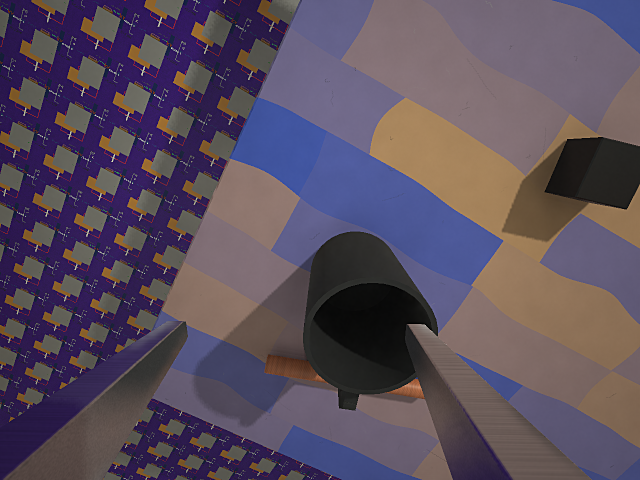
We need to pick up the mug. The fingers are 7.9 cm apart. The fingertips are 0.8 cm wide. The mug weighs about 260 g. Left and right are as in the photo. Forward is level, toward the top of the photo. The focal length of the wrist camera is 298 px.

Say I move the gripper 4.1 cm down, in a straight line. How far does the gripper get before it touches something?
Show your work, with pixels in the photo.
Path of the gripper's tip: (295, 330) to (303, 283)
Height above the table: 16.8 cm to 12.7 cm
Nothing is in the way.
Answer: All the way
